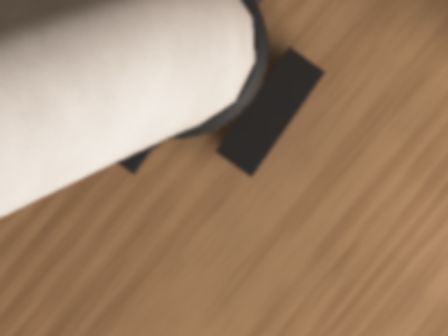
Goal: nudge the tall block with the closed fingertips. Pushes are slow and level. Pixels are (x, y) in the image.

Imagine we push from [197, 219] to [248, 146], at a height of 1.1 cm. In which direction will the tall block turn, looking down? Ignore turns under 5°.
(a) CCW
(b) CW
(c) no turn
c
